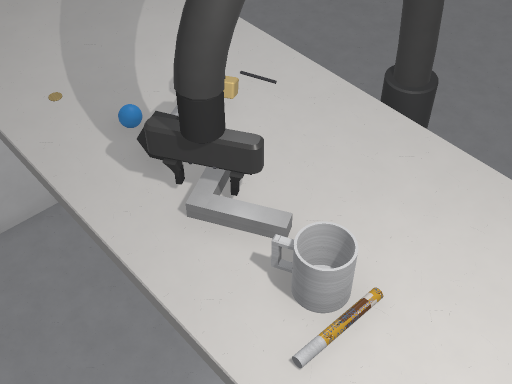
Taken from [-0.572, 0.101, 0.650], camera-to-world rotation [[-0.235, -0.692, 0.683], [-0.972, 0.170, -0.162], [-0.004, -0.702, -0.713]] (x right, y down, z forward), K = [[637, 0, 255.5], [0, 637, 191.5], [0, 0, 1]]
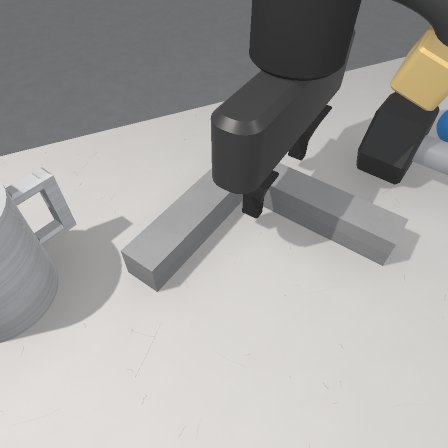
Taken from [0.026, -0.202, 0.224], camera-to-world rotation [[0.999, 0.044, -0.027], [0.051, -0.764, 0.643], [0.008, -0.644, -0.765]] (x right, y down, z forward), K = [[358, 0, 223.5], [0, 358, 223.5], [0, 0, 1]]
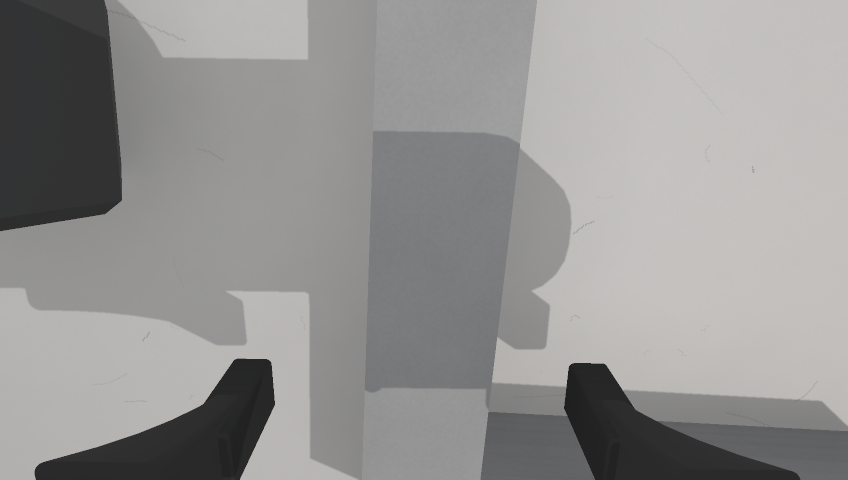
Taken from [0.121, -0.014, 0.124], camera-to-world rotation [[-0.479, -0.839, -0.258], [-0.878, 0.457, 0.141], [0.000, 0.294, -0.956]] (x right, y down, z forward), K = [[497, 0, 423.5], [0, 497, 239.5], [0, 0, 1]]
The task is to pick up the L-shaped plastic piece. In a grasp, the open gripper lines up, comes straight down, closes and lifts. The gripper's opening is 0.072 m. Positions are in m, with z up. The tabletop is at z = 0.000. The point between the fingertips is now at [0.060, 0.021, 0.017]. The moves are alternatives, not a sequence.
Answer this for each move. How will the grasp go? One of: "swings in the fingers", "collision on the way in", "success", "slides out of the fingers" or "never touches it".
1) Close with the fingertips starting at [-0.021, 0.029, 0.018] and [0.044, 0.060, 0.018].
slides out of the fingers
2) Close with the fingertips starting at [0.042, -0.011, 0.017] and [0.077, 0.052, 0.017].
success
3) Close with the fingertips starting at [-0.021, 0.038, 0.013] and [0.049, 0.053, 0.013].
slides out of the fingers
